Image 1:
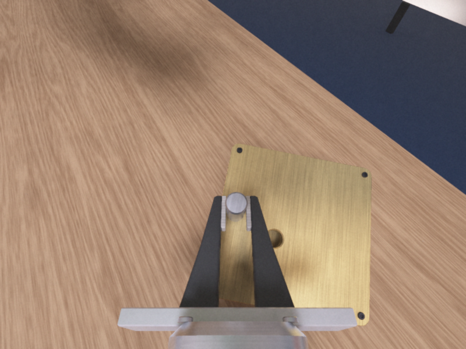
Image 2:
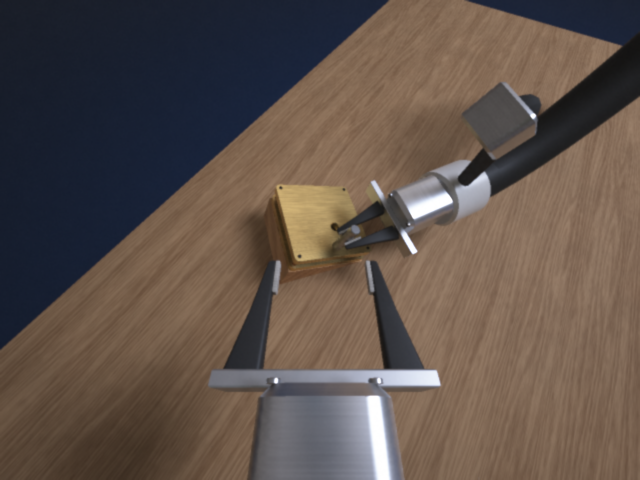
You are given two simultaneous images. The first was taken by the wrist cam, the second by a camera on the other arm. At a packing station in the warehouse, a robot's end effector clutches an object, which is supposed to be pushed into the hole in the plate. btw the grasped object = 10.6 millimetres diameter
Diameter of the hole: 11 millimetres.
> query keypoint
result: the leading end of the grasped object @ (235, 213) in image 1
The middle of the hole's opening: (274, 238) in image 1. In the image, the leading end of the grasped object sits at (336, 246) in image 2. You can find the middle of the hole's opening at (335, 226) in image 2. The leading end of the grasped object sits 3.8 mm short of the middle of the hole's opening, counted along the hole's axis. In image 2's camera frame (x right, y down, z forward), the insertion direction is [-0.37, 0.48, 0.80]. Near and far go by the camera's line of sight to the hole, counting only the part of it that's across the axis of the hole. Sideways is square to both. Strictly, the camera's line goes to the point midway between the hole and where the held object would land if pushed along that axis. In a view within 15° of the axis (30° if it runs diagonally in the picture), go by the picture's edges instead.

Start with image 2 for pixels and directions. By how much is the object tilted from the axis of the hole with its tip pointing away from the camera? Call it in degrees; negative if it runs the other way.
1
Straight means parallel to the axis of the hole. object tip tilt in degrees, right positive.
-3
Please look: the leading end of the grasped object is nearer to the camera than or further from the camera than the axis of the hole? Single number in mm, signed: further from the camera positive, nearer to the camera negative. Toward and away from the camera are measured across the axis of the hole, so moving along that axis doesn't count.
-24
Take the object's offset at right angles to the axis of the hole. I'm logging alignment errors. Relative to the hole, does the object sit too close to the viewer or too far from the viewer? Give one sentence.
It sits too close to the viewer.
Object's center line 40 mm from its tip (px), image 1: (236, 203)
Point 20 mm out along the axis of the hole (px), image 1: (282, 237)
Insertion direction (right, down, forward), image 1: [-0.06, 0.28, 0.96]
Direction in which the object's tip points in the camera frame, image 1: [0.00, 0.28, 0.96]
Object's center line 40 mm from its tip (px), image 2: (355, 229)
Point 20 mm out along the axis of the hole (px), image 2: (342, 217)
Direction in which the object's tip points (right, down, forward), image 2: [-0.40, 0.43, 0.81]
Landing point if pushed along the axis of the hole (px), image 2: (334, 248)
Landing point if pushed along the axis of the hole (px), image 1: (235, 214)
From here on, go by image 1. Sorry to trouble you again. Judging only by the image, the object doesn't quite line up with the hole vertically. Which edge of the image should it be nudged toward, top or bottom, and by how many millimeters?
Bottom, 15 mm
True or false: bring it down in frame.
True
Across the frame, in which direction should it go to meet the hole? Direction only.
right
